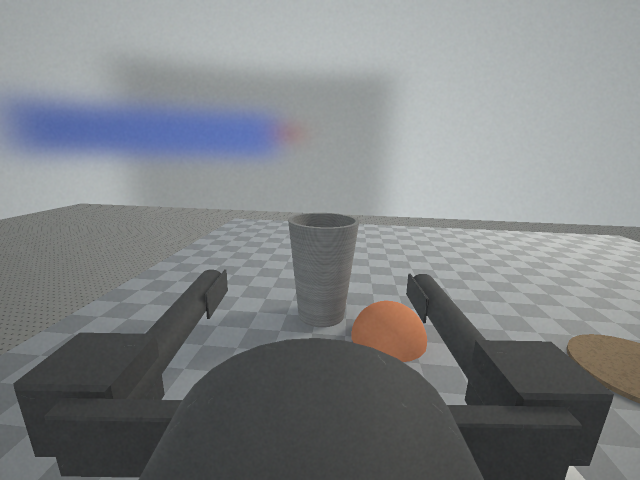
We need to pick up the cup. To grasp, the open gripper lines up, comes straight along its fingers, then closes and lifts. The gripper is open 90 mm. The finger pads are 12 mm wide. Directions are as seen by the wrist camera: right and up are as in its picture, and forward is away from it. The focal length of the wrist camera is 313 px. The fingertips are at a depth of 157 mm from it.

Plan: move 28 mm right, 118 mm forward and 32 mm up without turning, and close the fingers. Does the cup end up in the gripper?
No

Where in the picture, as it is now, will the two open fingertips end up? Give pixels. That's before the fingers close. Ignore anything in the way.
[298, 226] and [400, 228]
